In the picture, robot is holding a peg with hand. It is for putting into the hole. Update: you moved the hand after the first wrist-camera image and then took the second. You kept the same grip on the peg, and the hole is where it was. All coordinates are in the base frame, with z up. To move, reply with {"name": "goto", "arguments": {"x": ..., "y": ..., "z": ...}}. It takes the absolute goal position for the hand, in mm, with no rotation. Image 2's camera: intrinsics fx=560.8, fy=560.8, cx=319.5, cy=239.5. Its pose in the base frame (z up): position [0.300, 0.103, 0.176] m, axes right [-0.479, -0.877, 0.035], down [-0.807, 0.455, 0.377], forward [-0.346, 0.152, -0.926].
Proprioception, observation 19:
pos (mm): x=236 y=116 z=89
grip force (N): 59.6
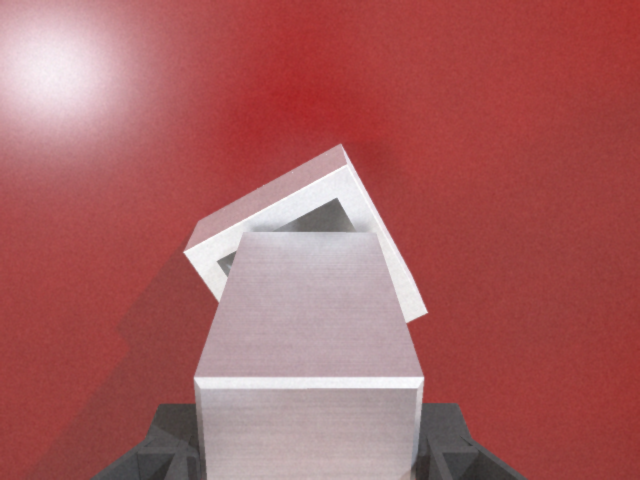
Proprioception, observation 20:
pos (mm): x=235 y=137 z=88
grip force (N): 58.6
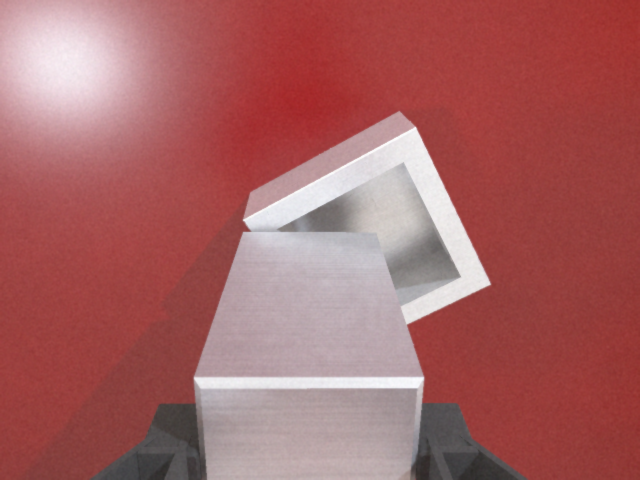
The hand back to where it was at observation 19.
{"name": "goto", "arguments": {"x": 236, "y": 116, "z": 89}}
